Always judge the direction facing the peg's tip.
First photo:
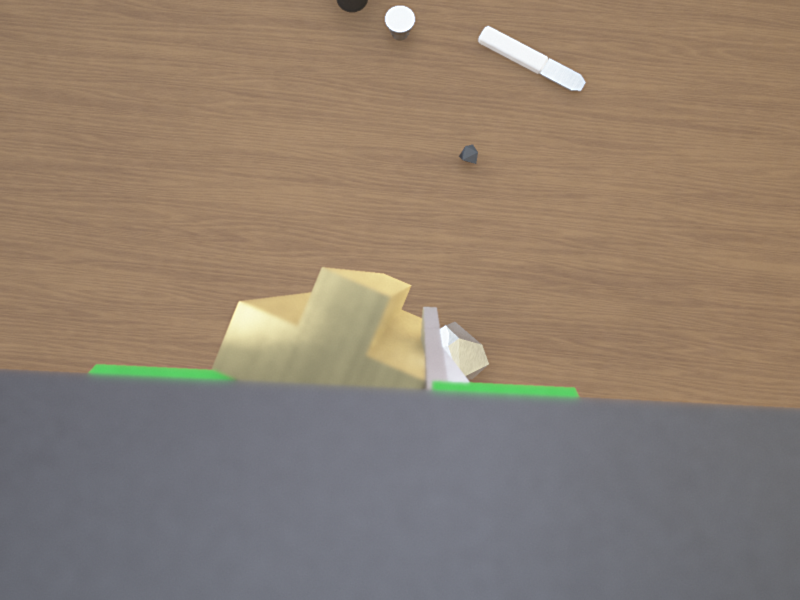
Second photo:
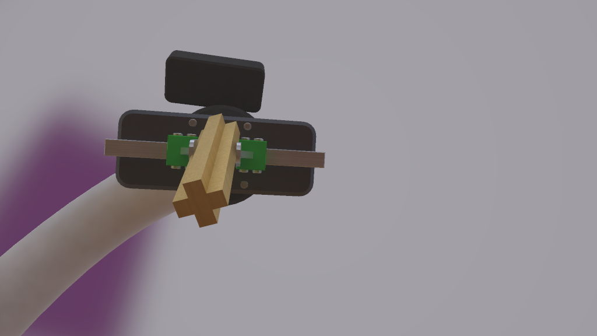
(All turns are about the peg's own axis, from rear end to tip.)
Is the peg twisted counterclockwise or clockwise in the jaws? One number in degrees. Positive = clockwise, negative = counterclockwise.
-20
